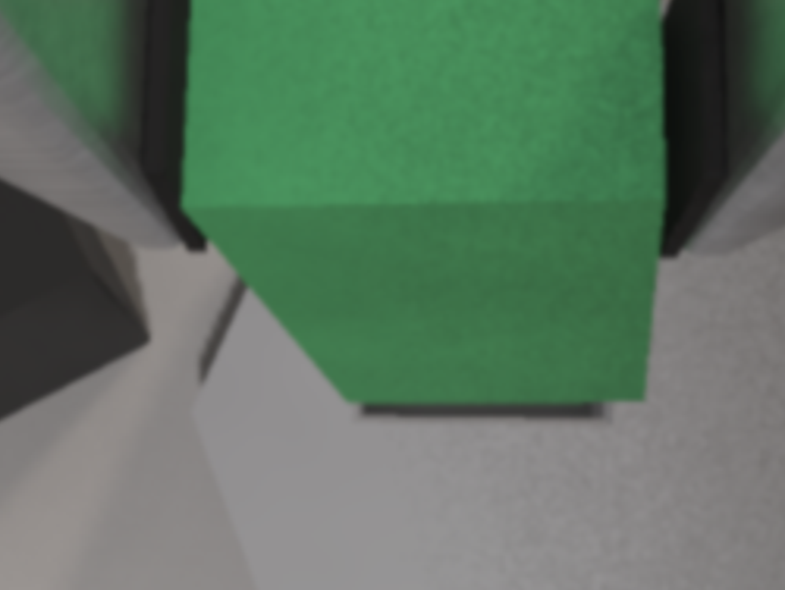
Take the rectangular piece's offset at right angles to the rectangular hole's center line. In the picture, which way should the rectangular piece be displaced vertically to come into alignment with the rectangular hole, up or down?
Up
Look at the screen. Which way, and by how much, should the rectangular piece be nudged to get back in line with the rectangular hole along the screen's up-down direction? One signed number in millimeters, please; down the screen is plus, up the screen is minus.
-5.0 mm
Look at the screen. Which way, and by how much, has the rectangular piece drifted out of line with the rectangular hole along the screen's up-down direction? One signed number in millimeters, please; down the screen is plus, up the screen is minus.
+5.0 mm
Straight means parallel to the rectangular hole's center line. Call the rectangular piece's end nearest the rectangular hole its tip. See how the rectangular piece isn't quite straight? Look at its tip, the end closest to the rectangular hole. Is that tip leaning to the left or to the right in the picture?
Right
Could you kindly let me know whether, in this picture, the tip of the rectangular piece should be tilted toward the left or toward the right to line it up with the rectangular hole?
The tip should be tilted toward the left.
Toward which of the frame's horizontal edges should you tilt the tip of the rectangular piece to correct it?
Toward the top edge
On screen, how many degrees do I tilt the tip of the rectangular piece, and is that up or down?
2°, up
